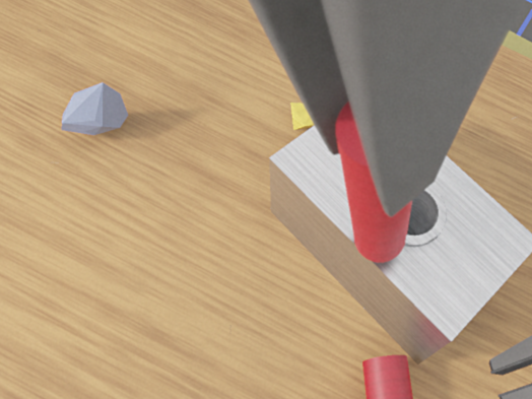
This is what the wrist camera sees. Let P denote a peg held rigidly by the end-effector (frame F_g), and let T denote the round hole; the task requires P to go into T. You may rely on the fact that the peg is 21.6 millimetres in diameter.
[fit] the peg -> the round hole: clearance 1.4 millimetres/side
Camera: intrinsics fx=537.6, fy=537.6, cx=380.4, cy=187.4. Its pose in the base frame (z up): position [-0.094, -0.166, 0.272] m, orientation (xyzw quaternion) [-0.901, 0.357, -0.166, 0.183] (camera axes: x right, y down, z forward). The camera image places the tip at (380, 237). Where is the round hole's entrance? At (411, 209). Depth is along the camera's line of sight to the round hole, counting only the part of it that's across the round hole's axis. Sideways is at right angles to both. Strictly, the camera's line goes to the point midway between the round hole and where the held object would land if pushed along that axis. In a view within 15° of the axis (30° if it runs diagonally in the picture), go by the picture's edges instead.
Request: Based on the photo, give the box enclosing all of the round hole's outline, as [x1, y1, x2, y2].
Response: [384, 185, 438, 235]

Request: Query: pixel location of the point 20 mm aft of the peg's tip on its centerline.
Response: (380, 222)

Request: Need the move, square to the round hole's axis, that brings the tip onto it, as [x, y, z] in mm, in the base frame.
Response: [21.3, 0.2, 0.0]

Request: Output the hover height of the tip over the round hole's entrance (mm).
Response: 3.9

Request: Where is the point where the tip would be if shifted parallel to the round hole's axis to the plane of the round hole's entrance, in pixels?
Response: (378, 240)

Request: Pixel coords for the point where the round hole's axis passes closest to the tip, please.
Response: (413, 206)

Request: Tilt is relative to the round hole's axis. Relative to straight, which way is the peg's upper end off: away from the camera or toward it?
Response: Its upper end is off toward the camera.

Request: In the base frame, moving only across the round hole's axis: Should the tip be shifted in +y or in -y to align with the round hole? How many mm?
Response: 0.2 mm +y

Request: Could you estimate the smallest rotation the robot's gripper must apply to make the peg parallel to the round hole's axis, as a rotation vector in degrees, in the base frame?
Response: [3, 11, 0]

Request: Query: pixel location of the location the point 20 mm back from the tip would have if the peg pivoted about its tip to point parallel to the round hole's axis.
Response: (388, 217)

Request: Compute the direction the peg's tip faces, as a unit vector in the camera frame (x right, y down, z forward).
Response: [0.00, 0.36, 0.93]

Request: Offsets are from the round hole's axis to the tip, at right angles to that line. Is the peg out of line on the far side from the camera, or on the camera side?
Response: On the camera side, 20.1 mm.

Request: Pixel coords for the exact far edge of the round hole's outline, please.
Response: (422, 188)

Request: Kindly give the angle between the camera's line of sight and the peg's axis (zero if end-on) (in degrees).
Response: 16

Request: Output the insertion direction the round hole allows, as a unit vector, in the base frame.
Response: [0.00, 0.00, -1.00]

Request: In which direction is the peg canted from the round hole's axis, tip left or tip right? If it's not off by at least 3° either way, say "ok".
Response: Right

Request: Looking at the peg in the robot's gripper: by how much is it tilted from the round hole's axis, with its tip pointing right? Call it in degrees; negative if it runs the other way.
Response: 6

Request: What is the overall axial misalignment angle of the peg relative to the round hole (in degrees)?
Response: 11
